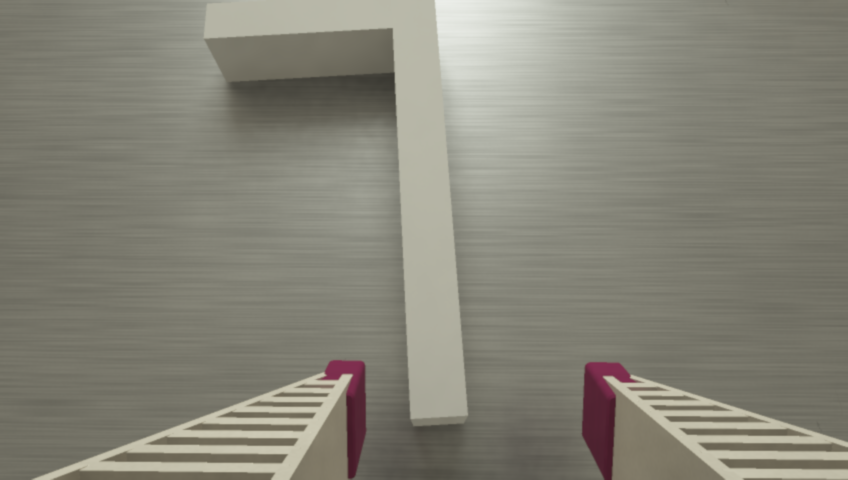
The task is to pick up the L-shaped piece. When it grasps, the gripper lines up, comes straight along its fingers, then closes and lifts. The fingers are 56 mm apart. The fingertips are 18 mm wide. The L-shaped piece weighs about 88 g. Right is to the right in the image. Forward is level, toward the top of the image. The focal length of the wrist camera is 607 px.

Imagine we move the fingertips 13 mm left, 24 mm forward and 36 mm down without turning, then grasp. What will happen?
It's held firmly, and lifts cleanly.

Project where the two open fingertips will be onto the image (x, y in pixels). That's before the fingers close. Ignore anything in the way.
(341, 338) and (511, 339)

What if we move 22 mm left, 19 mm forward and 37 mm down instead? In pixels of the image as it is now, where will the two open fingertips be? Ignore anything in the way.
(311, 351) and (482, 352)

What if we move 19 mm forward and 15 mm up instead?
(362, 310) and (588, 312)
